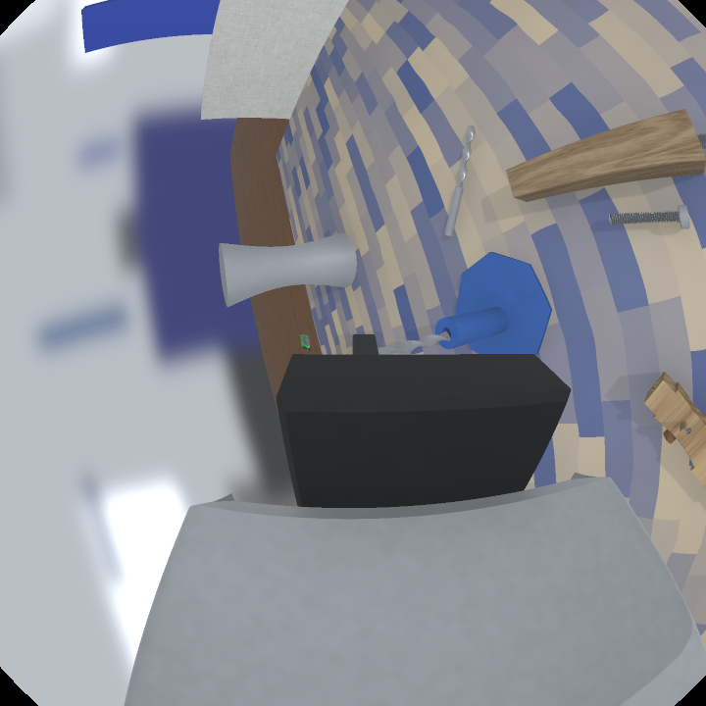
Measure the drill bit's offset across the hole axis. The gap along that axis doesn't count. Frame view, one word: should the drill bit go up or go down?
up
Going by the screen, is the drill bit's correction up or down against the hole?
The correction is up on the screen.
